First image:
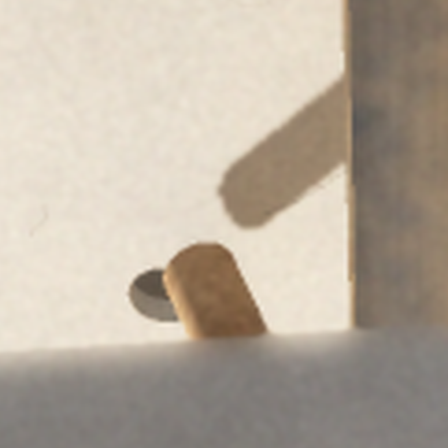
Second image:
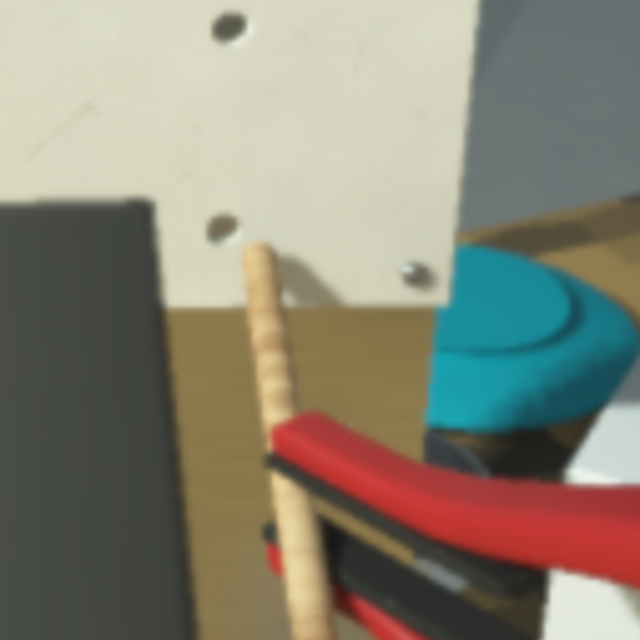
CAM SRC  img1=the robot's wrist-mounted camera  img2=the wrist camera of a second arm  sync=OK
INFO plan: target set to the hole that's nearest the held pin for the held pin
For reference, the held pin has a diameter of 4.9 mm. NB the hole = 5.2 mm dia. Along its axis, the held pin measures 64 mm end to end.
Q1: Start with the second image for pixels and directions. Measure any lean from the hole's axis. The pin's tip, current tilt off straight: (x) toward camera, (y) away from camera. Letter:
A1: x

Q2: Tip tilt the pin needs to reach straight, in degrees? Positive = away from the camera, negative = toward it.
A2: +18°

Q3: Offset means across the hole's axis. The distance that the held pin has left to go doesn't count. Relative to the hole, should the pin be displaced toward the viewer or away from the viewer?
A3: Toward the viewer

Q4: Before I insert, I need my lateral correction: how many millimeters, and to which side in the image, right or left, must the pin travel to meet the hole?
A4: 4.0 mm, left

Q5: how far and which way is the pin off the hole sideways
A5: 4.0 mm right

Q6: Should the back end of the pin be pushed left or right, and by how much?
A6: Right, 4°
